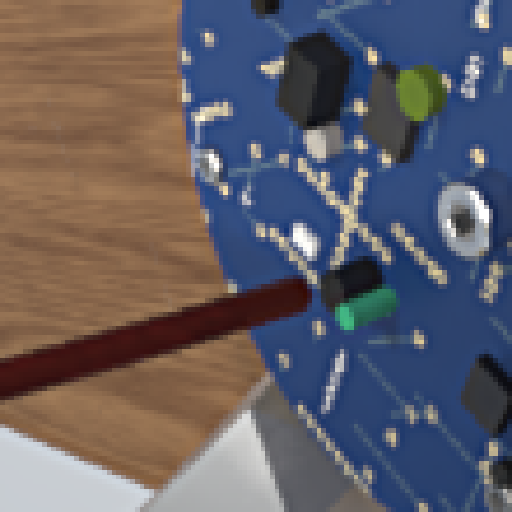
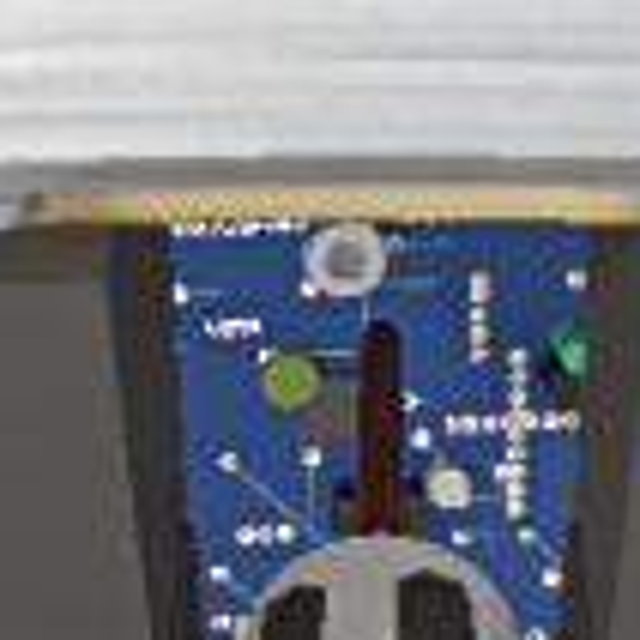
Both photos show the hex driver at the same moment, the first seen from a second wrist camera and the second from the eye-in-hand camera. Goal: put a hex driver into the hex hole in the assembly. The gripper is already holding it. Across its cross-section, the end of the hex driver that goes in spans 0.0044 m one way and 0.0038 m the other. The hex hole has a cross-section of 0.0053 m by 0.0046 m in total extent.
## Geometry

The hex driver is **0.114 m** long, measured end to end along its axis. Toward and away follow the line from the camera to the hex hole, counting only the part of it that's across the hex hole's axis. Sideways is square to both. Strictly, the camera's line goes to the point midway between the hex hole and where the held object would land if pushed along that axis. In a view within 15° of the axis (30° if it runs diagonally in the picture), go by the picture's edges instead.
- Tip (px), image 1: (302, 292)
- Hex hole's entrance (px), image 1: (461, 222)
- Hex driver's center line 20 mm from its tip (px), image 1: (163, 334)
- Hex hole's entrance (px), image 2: (347, 261)
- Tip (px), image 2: (380, 335)
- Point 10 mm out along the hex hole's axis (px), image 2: (357, 289)
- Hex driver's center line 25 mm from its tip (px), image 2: (380, 426)
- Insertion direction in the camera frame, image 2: [-0.13, -0.55, 0.82]
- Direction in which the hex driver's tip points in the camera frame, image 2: [0.00, -0.55, 0.83]
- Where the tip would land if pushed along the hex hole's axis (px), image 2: (352, 261)
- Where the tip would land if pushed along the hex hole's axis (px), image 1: (459, 225)
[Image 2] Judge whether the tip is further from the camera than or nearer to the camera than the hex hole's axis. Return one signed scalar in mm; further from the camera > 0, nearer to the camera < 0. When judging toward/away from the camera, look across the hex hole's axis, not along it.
0.3
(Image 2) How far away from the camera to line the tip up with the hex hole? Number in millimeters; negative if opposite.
-0.3
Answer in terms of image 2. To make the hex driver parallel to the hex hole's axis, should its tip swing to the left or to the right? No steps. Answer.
Left
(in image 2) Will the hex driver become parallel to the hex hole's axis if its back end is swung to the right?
Yes
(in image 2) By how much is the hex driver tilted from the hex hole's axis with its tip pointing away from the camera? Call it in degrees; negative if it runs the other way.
3
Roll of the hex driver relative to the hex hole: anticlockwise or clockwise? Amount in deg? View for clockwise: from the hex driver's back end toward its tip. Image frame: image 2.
Can't tell exactly from this view: probably between 15° clockwise and 24° anticlockwise. A closer look or another angle would help.
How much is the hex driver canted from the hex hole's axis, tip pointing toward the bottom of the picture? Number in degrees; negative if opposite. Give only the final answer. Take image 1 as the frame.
4
